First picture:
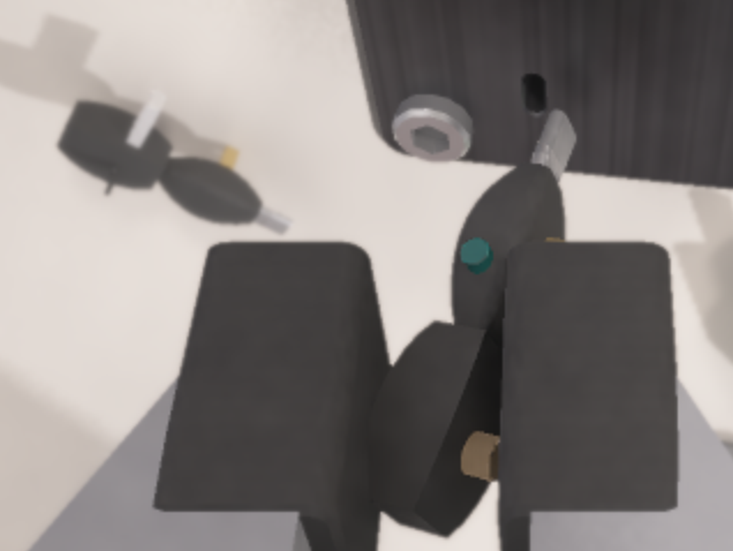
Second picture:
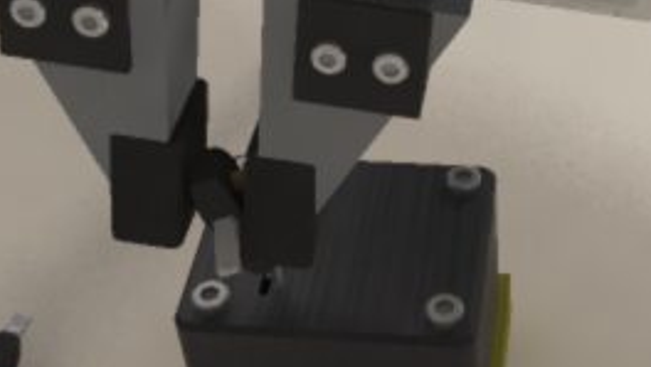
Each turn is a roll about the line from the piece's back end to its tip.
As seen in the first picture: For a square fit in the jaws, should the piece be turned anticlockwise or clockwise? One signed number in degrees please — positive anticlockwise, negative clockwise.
-17.0

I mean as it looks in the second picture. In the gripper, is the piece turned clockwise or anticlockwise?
Anticlockwise
